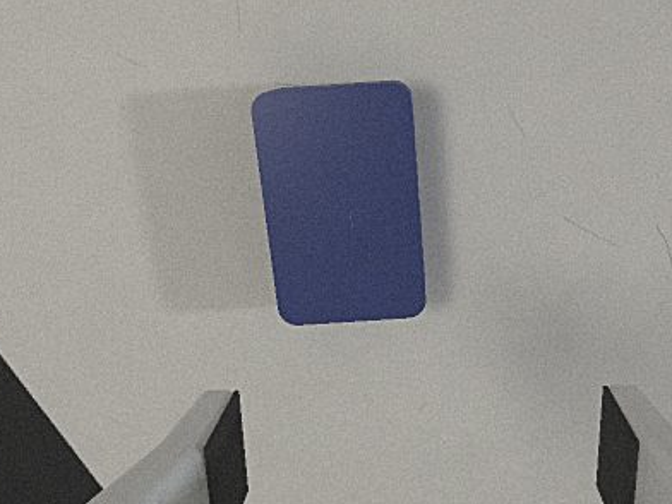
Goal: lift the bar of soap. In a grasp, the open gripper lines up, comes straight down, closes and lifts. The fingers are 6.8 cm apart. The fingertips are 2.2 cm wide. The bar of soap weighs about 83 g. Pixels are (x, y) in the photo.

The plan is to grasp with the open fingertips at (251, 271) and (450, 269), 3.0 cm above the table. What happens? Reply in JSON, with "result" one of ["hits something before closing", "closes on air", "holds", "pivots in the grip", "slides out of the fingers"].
{"result": "closes on air"}
